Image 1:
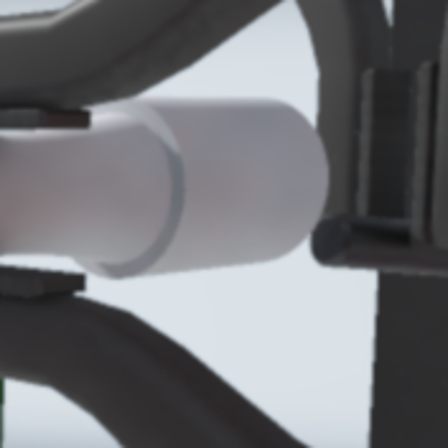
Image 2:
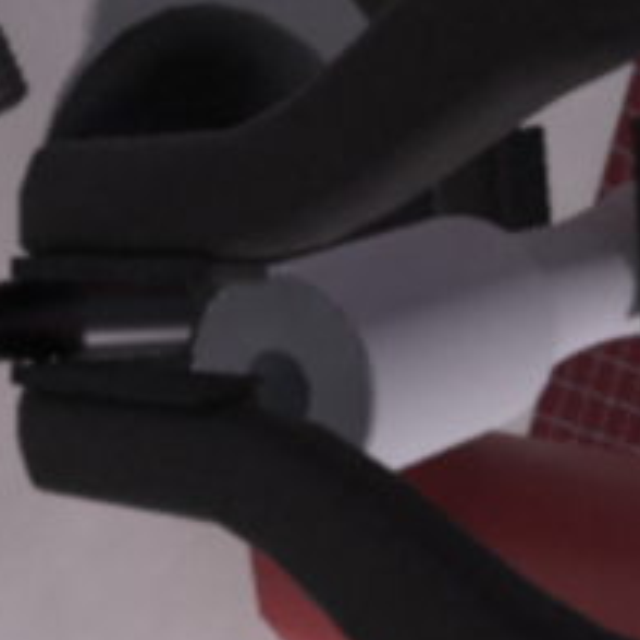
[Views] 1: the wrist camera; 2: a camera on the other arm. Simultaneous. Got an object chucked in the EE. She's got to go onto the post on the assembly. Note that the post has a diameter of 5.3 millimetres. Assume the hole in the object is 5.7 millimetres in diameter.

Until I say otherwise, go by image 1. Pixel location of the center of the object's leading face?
[256, 180]

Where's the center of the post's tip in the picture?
[326, 240]

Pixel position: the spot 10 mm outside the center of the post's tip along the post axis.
[248, 233]

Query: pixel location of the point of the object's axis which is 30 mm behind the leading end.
[37, 193]

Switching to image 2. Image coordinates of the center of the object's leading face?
[277, 390]

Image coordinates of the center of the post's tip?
[174, 313]

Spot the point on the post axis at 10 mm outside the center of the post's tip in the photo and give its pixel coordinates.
[284, 308]

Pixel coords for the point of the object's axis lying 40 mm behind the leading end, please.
[601, 273]

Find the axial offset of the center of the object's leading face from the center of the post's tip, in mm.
4.7 mm

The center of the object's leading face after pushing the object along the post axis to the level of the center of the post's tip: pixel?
[225, 394]

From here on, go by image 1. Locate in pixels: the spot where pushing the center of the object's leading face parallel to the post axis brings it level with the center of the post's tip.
[291, 184]

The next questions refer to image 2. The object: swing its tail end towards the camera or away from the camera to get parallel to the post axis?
towards

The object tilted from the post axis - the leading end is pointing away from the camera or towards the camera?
towards

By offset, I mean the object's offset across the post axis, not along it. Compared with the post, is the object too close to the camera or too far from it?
Too close

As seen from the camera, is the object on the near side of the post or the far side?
near

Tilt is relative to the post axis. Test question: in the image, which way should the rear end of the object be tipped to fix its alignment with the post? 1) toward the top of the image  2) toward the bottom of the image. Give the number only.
2

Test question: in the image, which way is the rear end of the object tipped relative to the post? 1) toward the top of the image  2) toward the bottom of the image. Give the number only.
1
